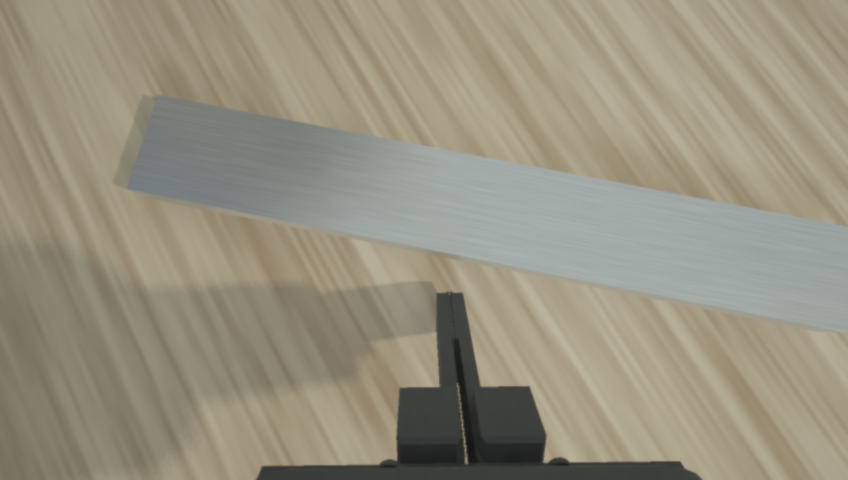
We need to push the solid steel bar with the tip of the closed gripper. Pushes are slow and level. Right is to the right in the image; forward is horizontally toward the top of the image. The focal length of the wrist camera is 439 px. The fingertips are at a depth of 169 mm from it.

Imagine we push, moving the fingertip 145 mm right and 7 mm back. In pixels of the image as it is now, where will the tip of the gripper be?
[827, 330]

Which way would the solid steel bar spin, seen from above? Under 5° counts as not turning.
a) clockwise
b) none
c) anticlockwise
b

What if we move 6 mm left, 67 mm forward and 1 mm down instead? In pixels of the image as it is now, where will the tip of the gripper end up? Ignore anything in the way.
[434, 147]
